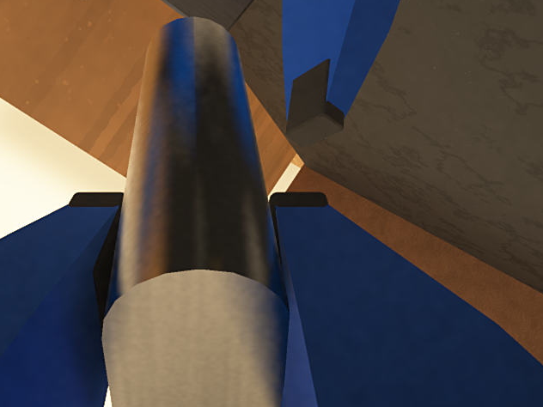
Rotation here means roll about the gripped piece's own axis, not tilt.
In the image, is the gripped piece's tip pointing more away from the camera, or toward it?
away
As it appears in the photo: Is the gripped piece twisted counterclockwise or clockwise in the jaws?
clockwise
